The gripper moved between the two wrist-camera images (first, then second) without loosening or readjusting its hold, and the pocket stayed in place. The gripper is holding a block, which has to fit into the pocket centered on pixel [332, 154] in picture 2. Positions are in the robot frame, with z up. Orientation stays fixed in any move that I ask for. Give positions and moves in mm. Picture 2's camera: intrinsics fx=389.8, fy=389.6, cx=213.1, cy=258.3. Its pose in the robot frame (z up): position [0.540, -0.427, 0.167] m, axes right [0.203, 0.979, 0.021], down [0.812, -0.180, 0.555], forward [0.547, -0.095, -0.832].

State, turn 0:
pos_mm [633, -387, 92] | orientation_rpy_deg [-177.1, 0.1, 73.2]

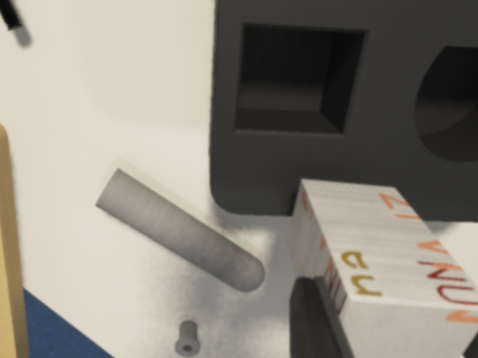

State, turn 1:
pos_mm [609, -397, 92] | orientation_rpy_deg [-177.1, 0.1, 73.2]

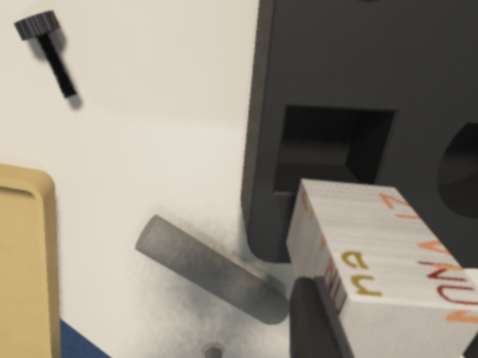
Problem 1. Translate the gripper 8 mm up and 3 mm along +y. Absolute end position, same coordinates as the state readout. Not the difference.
[609, -394, 100]

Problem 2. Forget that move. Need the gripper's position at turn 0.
[633, -387, 92]
